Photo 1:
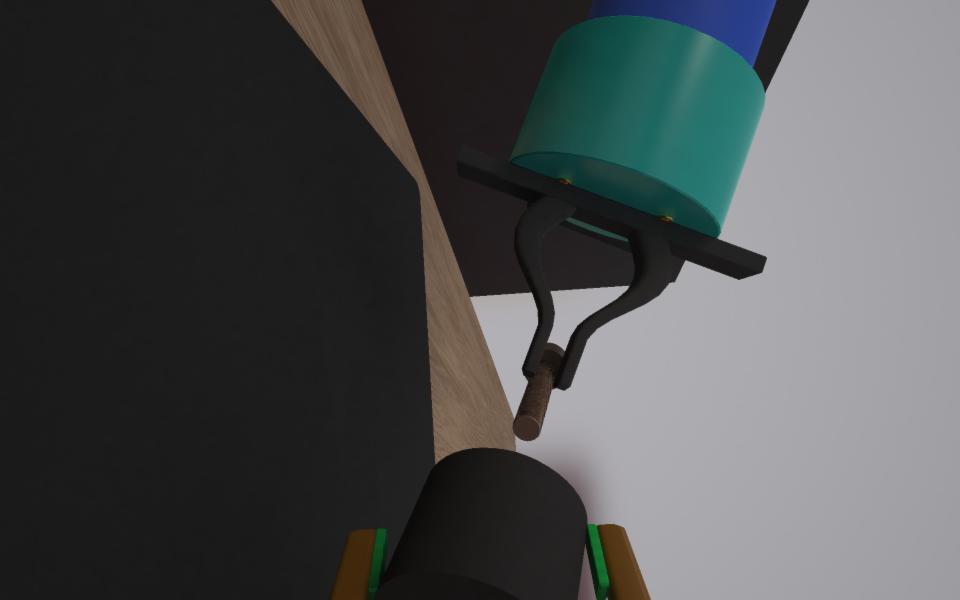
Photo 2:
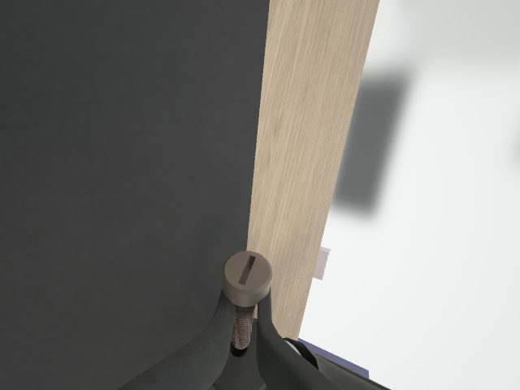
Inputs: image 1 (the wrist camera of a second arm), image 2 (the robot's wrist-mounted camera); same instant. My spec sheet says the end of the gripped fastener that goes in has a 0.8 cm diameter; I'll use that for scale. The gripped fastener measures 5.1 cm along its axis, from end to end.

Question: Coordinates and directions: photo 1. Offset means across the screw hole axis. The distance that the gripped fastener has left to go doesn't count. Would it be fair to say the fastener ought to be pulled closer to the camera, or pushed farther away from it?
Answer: pulled
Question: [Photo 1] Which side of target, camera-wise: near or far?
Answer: Far.
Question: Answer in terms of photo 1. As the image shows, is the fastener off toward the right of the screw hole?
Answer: Yes
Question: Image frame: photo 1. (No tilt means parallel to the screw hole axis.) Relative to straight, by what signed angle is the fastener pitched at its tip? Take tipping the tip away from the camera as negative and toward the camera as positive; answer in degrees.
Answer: +16°
